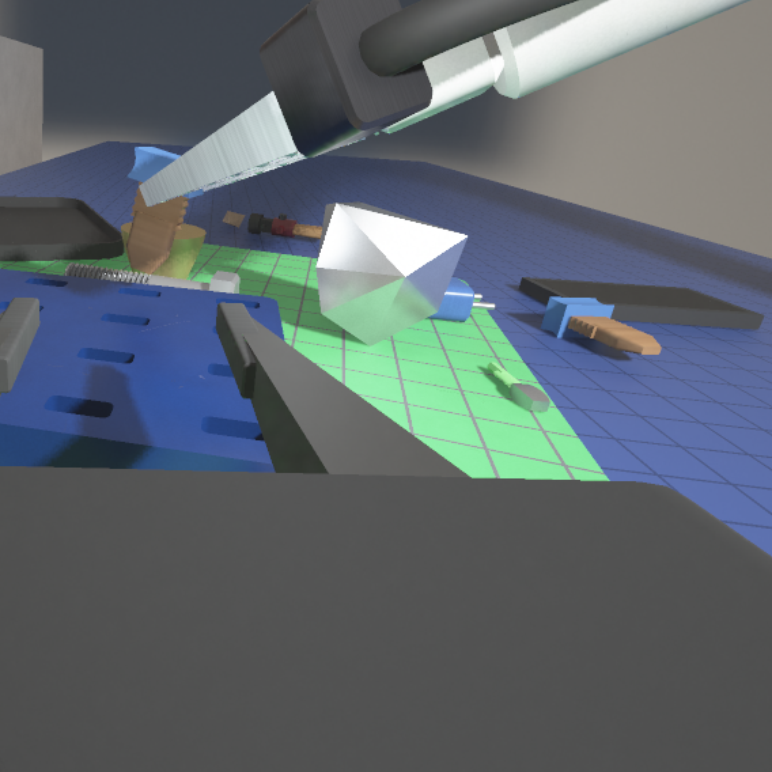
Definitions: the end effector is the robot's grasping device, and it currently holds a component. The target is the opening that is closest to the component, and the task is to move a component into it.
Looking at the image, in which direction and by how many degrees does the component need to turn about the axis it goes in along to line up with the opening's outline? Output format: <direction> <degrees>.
counterclockwise 14

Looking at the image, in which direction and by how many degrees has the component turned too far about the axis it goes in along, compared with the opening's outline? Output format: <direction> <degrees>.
clockwise 14

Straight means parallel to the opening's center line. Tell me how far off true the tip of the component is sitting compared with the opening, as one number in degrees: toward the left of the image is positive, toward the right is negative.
11°

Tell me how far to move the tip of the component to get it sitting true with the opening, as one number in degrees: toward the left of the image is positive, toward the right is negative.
-11°

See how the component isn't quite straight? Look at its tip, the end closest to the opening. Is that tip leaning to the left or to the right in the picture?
Left
